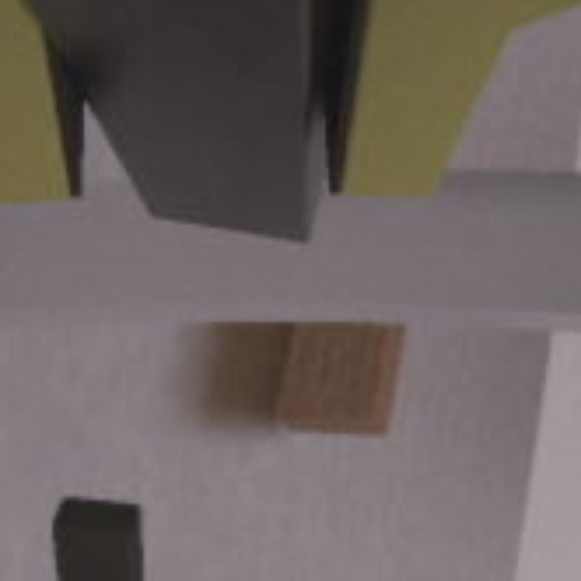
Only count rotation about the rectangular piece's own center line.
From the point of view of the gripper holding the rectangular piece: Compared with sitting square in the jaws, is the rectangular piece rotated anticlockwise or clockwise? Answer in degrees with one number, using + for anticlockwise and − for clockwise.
-12
